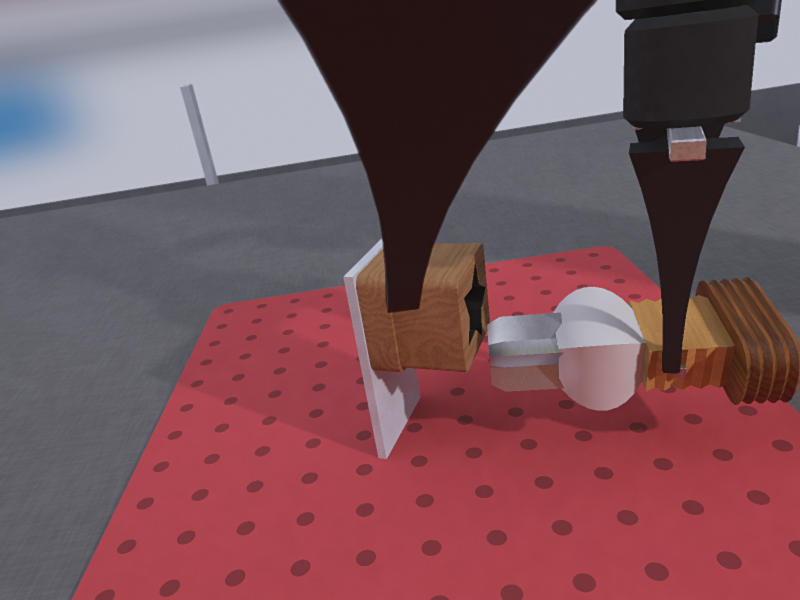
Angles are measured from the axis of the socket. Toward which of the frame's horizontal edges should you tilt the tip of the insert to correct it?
Toward the top edge
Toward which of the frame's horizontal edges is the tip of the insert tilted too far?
Toward the bottom edge
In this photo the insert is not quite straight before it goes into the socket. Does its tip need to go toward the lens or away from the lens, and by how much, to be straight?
Away from the lens, 12.6°
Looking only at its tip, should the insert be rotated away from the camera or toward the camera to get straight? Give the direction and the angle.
Away from the camera, 12.6°
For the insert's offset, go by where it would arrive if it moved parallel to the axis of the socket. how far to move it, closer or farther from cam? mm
closer, 8 mm
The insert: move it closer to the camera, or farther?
Closer
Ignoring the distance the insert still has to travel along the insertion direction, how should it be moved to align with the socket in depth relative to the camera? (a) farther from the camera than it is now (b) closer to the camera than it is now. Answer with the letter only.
b
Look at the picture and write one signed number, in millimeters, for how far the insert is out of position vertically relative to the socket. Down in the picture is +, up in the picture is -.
+20 mm
